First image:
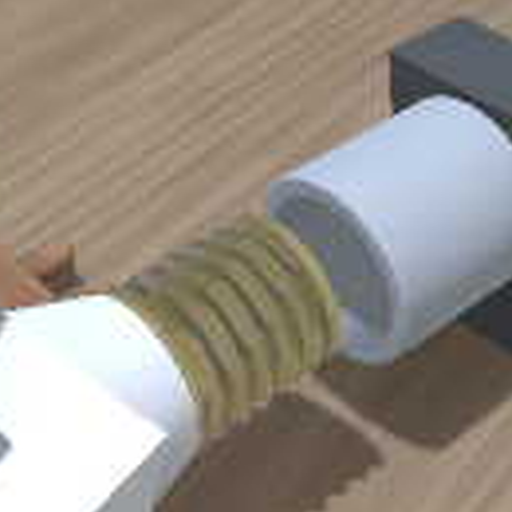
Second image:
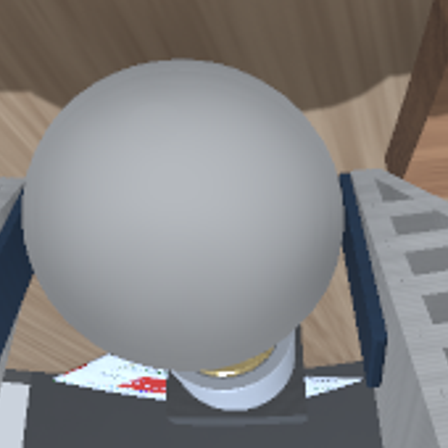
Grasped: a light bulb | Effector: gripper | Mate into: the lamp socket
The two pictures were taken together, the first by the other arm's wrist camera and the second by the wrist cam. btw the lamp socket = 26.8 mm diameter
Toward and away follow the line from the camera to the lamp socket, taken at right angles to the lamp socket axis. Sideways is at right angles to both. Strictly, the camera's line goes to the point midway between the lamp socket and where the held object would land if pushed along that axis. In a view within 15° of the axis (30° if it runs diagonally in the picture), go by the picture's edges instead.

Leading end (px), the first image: (287, 286)
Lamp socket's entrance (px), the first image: (331, 273)
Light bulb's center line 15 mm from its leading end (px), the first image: (205, 336)
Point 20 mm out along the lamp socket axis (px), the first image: (225, 339)
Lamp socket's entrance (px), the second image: (223, 325)
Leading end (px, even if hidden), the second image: (222, 324)
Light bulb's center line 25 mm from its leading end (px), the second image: (208, 286)
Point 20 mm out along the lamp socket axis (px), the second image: (213, 299)
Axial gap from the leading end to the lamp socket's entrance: 7.8 mm
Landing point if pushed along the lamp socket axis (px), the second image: (226, 333)
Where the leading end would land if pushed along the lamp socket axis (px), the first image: (327, 261)
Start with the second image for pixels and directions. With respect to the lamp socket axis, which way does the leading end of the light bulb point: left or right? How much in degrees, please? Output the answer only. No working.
0°
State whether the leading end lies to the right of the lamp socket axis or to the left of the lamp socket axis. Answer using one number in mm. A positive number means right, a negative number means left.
0.0
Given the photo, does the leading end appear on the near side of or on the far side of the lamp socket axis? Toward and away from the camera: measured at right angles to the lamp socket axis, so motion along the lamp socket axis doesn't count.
Near side
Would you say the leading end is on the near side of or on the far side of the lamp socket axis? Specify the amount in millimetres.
Near side, 2.0 mm
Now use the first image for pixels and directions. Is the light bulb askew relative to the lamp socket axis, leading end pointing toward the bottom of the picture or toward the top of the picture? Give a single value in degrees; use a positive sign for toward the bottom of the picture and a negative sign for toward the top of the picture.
0
